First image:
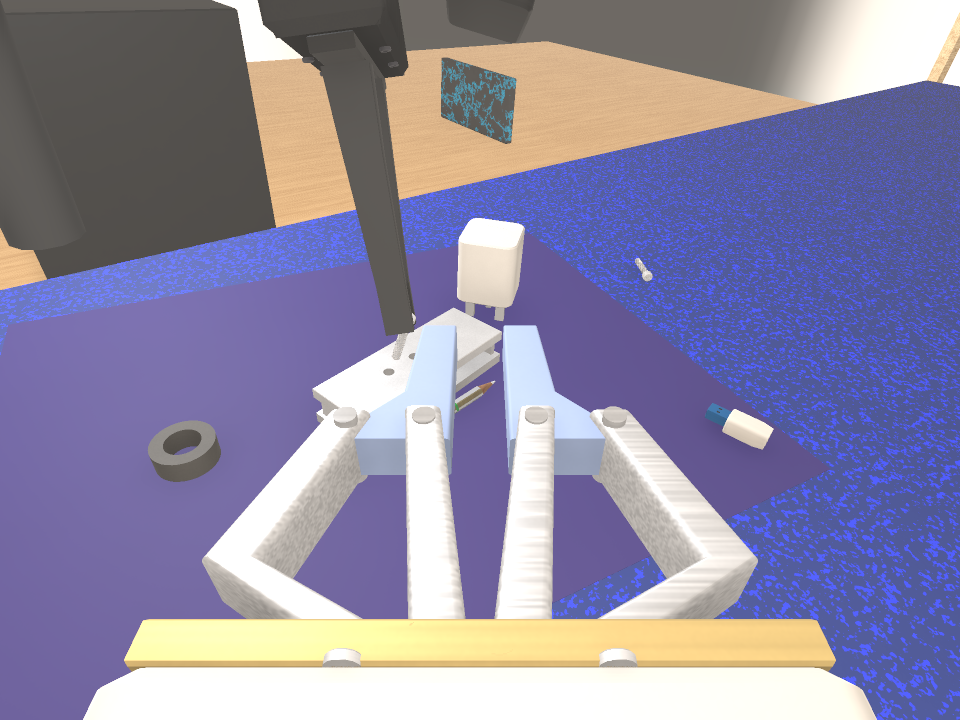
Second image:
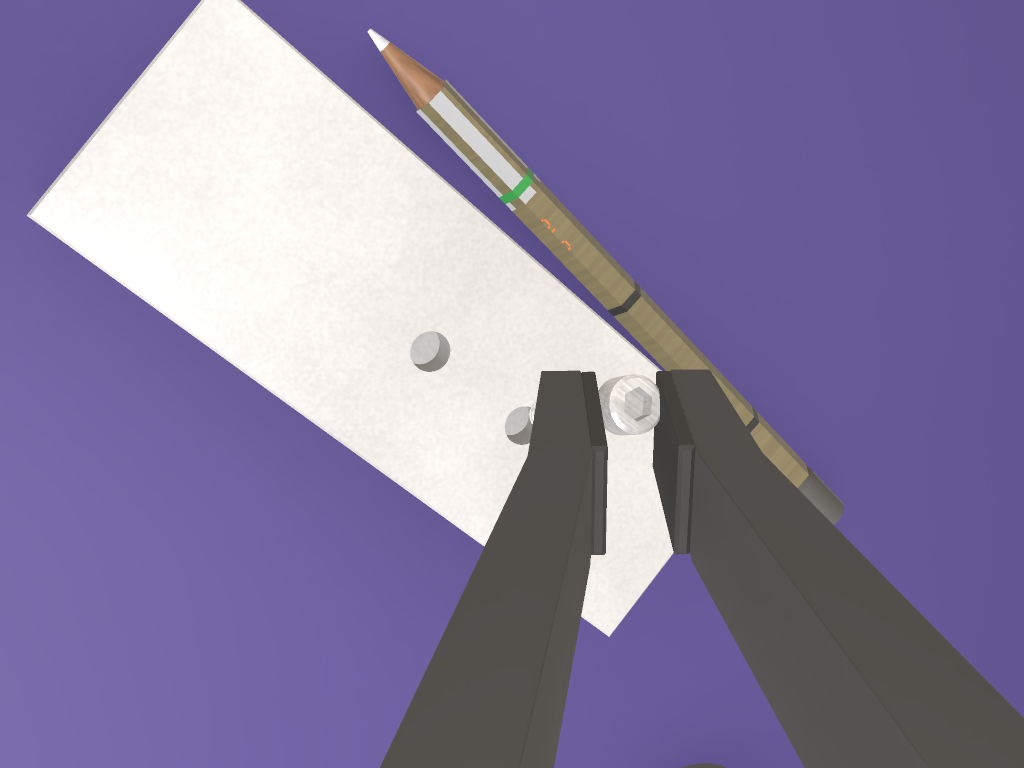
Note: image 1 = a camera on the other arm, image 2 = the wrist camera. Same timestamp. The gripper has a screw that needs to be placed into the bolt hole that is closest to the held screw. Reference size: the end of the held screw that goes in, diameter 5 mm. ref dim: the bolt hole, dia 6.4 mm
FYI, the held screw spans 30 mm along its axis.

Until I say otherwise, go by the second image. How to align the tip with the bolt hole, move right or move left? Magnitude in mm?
0 mm
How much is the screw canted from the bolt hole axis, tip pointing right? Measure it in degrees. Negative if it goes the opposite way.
-3.7
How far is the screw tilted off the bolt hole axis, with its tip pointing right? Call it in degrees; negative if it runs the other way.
-3.7
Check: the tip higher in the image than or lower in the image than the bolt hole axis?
Higher
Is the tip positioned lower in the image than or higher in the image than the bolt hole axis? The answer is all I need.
Higher
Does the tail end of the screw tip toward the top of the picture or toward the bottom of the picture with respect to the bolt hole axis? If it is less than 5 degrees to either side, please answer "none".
Up
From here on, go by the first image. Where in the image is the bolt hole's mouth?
(388, 371)
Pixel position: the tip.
(395, 357)
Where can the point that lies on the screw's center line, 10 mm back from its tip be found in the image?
(399, 344)
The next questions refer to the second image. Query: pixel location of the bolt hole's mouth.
(523, 425)
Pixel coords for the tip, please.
(543, 414)
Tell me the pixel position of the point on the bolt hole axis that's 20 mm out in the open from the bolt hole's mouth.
(569, 458)
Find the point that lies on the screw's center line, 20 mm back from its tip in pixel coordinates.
(602, 408)
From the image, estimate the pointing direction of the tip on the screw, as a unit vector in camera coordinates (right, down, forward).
[-0.38, 0.07, 0.92]
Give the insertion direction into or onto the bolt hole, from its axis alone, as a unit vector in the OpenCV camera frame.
[-0.33, -0.20, 0.92]
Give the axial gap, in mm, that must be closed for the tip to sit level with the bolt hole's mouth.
10 mm
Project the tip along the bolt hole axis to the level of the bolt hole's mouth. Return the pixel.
(521, 400)
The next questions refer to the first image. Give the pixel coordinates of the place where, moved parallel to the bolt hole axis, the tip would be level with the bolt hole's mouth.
(396, 371)
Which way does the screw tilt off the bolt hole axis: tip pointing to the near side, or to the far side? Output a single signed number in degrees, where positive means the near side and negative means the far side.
-6.0
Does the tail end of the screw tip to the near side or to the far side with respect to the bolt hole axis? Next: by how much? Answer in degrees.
6.0 degrees to the near side
